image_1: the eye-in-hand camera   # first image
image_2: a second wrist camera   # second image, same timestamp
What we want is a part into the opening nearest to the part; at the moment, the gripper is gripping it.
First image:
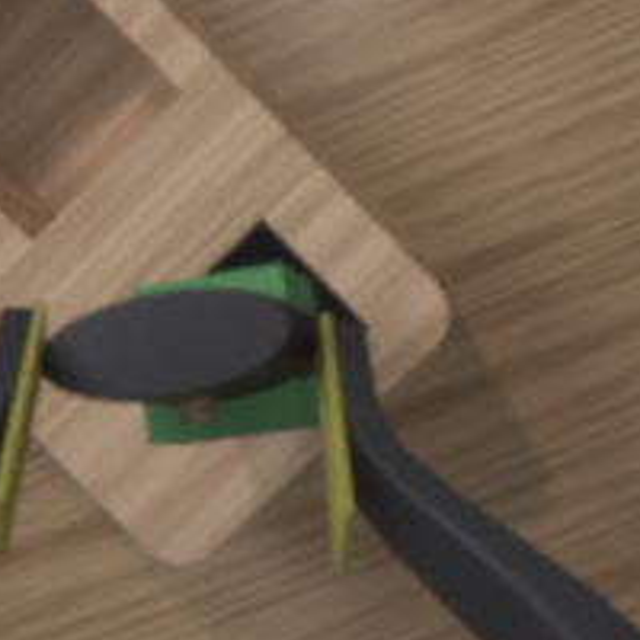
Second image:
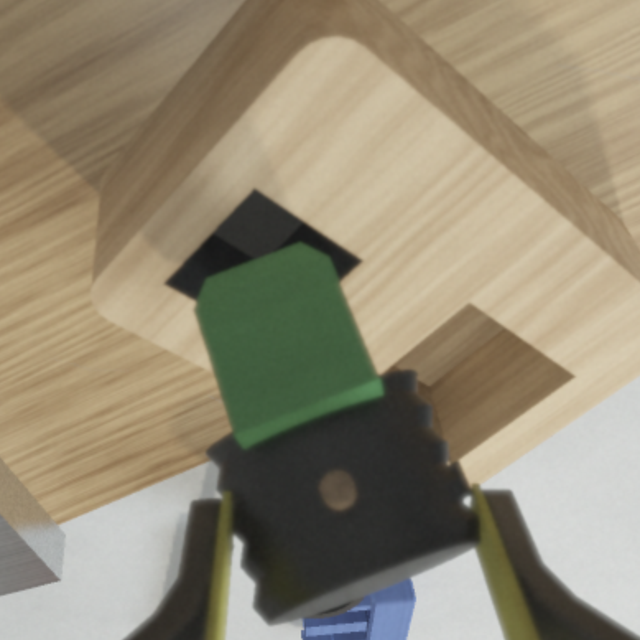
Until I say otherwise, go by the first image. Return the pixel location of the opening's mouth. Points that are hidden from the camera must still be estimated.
[261, 324]
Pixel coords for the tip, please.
[261, 364]
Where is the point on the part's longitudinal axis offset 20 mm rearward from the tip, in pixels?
[227, 357]
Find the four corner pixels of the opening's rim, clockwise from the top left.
[152, 322], [262, 217], [369, 327], [259, 429]
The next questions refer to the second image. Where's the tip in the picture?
[263, 284]
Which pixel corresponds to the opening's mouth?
[264, 272]
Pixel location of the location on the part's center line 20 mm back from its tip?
[303, 392]
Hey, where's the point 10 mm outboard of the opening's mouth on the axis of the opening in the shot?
[269, 311]
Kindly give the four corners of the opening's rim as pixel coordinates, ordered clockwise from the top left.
[254, 187], [364, 260], [272, 344], [162, 283]
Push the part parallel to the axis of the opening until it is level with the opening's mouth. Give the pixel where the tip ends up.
[259, 253]
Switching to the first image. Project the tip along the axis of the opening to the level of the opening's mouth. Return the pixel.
[263, 350]
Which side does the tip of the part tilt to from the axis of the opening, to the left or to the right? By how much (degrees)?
11.3° right
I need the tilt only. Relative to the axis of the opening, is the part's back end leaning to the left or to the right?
Left
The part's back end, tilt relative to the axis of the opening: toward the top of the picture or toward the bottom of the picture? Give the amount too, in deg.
18.1° up
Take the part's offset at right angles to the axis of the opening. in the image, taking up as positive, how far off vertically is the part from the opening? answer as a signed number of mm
-4.2 mm
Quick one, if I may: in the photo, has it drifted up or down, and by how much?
Down, 4.2 mm
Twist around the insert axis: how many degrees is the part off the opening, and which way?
34.3°, clockwise
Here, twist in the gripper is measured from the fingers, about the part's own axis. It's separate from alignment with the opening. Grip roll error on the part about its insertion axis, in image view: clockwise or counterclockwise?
counterclockwise
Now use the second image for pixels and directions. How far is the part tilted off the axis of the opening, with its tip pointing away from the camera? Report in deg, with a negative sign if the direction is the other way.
-18.5
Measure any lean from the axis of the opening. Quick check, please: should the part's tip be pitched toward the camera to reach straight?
No
